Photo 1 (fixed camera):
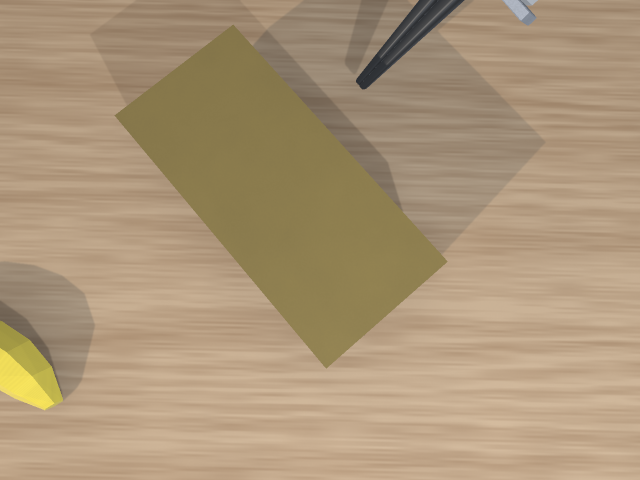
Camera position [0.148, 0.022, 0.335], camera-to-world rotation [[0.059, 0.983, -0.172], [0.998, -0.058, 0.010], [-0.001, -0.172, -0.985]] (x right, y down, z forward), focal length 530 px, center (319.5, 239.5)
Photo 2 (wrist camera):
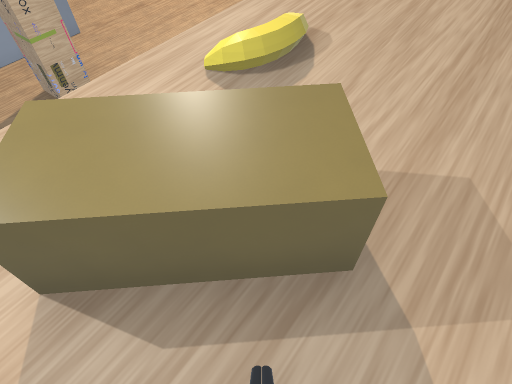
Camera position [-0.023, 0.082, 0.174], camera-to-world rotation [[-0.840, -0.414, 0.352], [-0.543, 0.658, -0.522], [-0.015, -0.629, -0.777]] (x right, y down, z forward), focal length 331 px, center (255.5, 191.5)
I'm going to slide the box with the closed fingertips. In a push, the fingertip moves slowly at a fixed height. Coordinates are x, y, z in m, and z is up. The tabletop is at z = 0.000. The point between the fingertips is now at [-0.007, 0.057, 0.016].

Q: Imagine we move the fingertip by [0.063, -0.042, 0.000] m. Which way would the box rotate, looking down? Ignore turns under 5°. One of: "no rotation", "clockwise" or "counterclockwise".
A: no rotation

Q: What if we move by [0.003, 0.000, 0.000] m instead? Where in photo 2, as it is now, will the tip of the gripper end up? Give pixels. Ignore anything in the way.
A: [256, 365]
